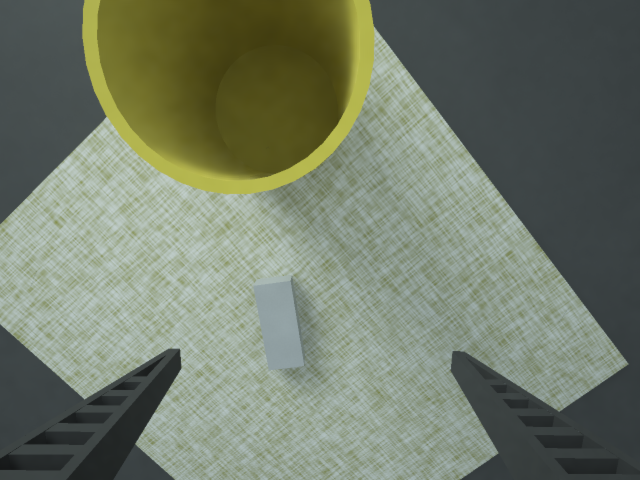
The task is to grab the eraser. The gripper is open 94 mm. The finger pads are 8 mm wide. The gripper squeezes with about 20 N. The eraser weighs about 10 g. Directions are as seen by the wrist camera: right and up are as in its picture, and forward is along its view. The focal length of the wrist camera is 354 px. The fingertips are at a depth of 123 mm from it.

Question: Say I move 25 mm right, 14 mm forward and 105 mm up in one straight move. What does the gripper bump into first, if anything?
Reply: The mug

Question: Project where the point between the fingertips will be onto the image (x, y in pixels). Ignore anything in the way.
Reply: [381, 76]

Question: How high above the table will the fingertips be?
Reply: 53 mm

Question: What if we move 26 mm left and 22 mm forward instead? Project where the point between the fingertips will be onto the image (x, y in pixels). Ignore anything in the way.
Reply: [254, 341]

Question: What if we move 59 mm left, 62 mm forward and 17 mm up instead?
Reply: [205, 286]

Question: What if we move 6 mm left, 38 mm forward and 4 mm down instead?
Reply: [303, 340]

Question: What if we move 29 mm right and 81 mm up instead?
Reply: [400, 125]

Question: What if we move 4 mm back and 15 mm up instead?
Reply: [316, 318]

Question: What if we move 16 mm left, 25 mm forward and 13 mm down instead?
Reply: [278, 371]

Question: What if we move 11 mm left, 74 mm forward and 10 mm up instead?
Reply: [297, 296]

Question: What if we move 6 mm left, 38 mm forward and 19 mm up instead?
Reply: [303, 290]
